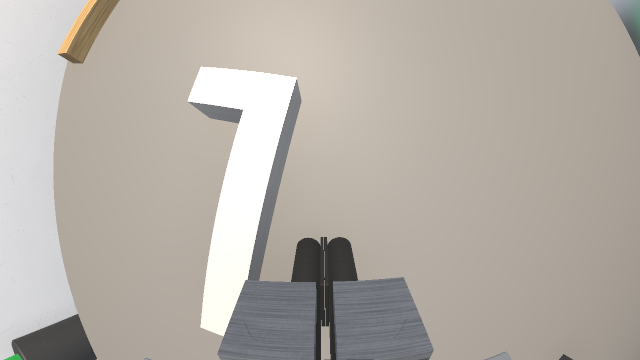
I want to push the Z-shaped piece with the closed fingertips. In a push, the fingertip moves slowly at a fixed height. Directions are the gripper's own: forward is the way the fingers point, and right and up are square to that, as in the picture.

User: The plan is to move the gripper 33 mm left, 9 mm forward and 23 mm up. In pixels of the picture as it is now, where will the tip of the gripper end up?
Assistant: (245, 199)

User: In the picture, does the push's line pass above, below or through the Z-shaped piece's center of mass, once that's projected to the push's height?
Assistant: Through it

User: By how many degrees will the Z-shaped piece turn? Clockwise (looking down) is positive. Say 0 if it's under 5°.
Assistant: 0

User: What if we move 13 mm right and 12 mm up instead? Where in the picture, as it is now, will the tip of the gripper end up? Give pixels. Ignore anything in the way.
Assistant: (357, 231)

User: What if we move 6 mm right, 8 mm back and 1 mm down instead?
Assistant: (340, 270)
